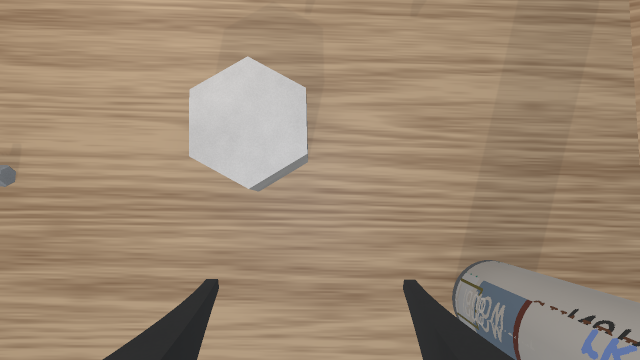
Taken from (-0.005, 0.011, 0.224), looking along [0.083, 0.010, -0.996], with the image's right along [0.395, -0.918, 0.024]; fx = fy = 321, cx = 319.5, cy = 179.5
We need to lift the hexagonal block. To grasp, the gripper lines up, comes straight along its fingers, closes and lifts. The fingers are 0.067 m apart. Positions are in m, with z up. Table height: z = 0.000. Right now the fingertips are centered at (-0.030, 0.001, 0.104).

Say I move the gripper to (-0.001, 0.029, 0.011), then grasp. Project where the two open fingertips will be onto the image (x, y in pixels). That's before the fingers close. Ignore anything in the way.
(239, 190) and (341, 191)

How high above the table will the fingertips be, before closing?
0.011 m

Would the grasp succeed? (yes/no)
no
